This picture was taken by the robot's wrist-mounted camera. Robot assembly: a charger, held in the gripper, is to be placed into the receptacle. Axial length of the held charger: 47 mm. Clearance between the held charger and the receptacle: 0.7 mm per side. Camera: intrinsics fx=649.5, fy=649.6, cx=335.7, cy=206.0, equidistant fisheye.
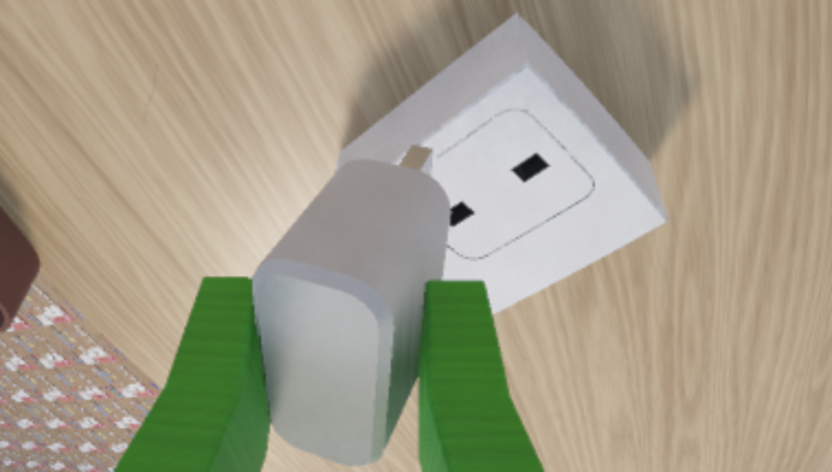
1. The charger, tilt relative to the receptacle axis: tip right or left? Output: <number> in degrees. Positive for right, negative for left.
14.0
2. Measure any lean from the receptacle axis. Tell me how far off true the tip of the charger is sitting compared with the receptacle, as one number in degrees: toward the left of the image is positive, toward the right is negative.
-14.0°
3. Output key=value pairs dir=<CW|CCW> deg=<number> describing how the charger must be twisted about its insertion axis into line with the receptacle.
dir=CW deg=44.1
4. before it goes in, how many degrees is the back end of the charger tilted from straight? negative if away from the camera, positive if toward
+11.6°
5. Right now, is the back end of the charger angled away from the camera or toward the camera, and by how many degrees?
Toward the camera, 11.6 degrees
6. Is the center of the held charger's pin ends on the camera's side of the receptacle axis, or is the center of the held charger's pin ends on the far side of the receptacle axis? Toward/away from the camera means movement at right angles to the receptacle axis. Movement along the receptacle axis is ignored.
camera's side
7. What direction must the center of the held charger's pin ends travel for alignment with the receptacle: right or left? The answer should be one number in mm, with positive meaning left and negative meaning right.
-15.6
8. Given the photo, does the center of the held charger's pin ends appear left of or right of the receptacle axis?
left
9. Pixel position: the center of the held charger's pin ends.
(418, 210)
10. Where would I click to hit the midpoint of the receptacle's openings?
(492, 191)
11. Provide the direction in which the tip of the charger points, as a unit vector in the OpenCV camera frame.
[0.39, -0.51, 0.76]
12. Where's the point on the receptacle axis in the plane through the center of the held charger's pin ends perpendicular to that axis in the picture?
(495, 260)
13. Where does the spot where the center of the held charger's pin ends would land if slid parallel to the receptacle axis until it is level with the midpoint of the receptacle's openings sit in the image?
(422, 142)
